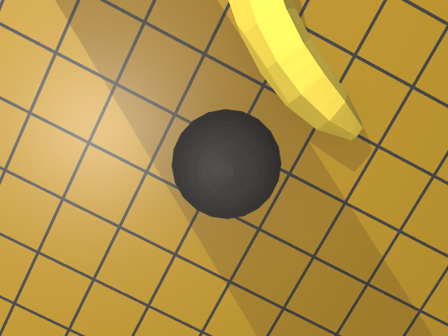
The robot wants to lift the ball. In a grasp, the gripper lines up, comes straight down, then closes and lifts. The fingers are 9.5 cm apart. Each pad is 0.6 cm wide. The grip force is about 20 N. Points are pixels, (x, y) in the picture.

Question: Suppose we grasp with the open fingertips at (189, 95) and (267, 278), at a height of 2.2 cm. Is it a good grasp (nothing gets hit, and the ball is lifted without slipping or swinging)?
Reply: Yes
